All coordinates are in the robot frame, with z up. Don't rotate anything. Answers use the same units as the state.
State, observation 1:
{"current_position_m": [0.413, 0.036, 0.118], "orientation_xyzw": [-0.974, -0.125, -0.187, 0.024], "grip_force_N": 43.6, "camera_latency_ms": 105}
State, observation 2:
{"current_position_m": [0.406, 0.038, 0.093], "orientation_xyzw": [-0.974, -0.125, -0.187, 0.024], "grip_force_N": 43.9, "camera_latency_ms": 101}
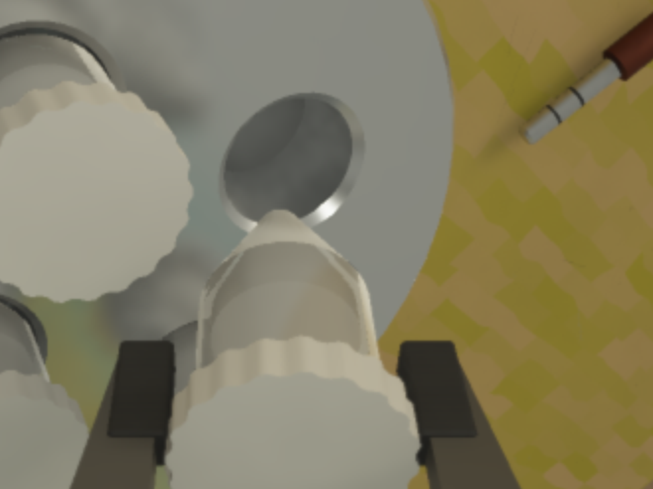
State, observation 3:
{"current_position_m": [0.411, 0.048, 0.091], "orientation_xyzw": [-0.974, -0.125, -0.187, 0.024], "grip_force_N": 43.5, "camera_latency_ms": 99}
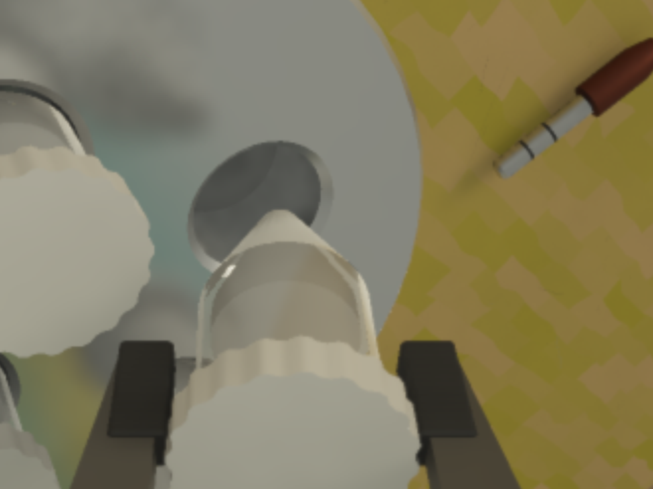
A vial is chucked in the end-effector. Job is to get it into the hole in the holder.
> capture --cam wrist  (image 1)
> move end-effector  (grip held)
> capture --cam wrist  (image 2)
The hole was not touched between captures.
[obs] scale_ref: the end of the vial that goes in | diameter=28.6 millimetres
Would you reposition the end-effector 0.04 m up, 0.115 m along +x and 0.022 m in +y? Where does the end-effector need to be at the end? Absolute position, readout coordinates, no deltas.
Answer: [0.526, 0.070, 0.131]
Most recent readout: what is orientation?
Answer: [-0.974, -0.125, -0.187, 0.024]
